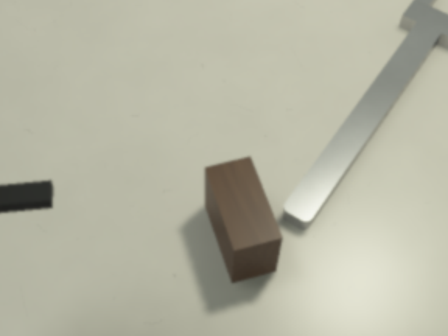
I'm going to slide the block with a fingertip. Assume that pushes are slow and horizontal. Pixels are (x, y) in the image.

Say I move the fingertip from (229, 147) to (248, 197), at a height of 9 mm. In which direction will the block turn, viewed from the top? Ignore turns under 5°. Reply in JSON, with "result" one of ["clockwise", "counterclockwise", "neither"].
{"result": "clockwise"}

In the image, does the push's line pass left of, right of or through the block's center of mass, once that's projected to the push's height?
Right of it
